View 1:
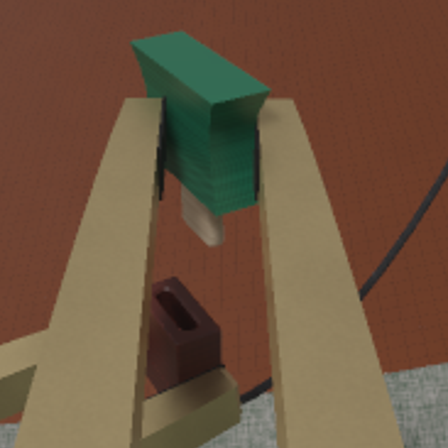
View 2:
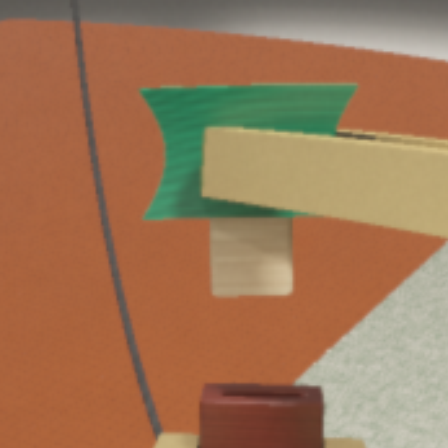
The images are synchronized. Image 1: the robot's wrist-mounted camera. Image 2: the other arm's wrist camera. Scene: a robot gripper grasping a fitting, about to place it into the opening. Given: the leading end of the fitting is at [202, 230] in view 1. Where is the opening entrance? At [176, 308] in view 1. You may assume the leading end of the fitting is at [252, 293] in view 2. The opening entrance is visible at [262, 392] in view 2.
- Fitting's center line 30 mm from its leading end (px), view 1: [196, 100]
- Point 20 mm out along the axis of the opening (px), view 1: [172, 231]
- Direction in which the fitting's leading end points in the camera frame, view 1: [0.01, 0.91, 0.42]
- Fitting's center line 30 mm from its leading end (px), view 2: [249, 128]
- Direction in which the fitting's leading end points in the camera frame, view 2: [0.00, 0.92, 0.39]
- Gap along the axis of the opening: 16 mm
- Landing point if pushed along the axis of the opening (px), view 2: [250, 378]
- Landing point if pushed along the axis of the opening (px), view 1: [204, 291]
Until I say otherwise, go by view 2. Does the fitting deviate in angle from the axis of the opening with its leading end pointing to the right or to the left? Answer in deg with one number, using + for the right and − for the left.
2
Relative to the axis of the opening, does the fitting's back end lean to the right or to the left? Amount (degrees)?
Left, 2°
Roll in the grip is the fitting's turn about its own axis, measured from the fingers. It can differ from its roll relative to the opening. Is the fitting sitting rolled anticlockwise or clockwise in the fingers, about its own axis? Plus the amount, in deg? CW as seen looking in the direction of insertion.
Anticlockwise, 27°
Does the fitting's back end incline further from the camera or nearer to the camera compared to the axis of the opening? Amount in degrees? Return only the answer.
0°
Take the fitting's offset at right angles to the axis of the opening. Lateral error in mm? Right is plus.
-2 mm
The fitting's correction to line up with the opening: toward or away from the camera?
Toward
